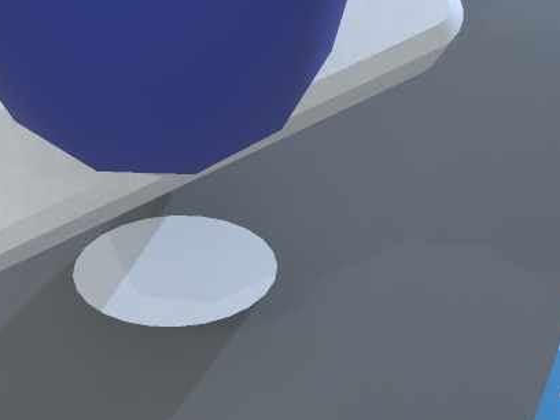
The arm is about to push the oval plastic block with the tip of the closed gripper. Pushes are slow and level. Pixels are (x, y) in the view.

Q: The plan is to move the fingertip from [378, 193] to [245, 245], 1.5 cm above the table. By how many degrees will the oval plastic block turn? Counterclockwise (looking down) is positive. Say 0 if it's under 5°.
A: 0

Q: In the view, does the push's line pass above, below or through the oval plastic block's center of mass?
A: Through it

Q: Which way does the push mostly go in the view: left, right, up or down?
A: left
